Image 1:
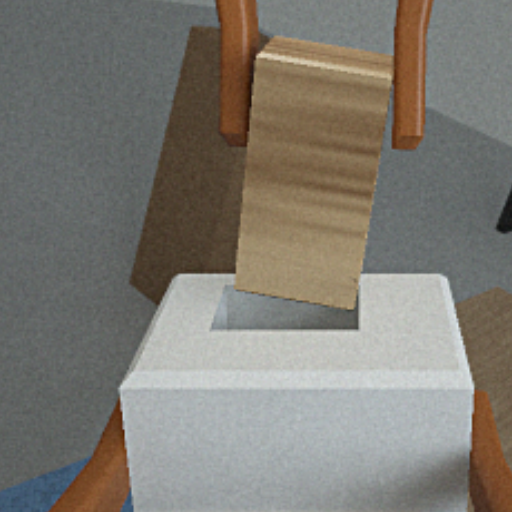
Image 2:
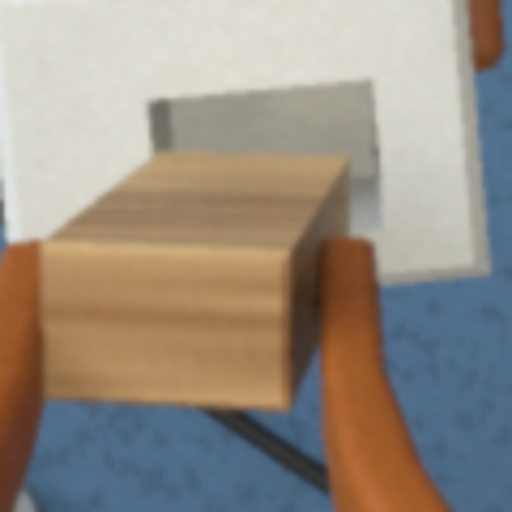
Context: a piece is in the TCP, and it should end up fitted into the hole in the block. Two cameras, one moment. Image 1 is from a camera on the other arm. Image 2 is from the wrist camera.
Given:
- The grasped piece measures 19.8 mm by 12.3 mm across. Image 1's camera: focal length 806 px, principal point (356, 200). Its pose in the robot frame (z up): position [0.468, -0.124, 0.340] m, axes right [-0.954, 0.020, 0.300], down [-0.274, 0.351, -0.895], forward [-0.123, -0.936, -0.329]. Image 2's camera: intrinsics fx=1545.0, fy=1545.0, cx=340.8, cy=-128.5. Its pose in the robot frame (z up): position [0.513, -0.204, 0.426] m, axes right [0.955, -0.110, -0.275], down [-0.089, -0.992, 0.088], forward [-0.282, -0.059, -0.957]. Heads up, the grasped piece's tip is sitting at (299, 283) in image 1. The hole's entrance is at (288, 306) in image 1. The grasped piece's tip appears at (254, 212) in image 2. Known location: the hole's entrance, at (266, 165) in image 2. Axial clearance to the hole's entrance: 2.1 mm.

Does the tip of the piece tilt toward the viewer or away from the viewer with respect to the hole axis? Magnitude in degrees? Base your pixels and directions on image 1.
5 deg away
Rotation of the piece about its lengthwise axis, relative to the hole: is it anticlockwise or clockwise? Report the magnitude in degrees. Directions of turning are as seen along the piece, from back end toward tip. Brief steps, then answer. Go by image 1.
Across its tip, its midline runs from (245, 274) to (353, 293)
Matched to the hole, that would run from (244, 277) to (353, 290)
So it's rolled about 5° clockwise
Answer: 5 deg clockwise
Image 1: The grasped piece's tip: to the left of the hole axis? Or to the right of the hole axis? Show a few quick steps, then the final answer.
Tip at (299, 283), hole at (288, 306)
Gap along the axis ≈ 2.1 mm
Pushed straight in, it lands at (299, 295)
Its miss has a component of 11.6 px to the right
Scale that way ≈ 5.97 px/mm
Offset = 11.6 / 5.97 = 1.9 mm
Answer: Right
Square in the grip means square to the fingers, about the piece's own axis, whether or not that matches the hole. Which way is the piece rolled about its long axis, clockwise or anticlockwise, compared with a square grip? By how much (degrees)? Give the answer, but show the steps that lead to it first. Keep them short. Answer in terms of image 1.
Across its tip, its midline runs from (245, 274) to (353, 293)
Square in the fingers, that would run from (245, 274) to (353, 293)
So it's rolled about 0°
Answer: 0 deg
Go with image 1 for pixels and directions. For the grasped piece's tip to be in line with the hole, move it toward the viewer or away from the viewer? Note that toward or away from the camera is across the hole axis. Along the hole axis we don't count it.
Toward
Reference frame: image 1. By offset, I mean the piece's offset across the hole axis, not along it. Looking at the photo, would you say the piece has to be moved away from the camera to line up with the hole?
No
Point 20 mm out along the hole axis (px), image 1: (284, 193)
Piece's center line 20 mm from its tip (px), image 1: (313, 176)
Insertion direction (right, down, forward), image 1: [0.00, 0.94, 0.35]
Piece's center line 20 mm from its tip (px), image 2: (215, 262)
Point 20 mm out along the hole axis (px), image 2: (261, 220)
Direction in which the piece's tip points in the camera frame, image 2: [0.12, -0.01, 0.99]
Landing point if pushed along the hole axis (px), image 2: (255, 206)
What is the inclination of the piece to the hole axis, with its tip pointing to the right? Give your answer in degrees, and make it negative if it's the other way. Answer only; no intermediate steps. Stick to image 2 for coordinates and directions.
9
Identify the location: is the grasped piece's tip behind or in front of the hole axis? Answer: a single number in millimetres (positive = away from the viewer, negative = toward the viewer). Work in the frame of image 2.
4.4
